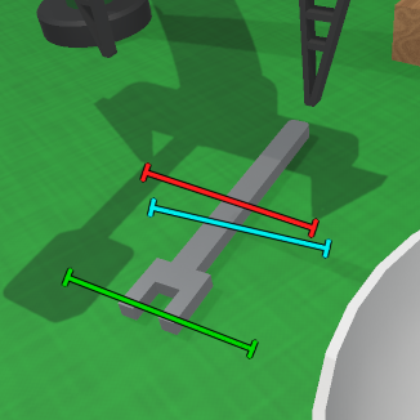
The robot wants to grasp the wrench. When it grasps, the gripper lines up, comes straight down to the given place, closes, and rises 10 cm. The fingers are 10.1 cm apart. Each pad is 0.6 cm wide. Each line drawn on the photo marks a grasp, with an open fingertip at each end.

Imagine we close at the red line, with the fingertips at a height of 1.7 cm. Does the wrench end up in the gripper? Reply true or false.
false
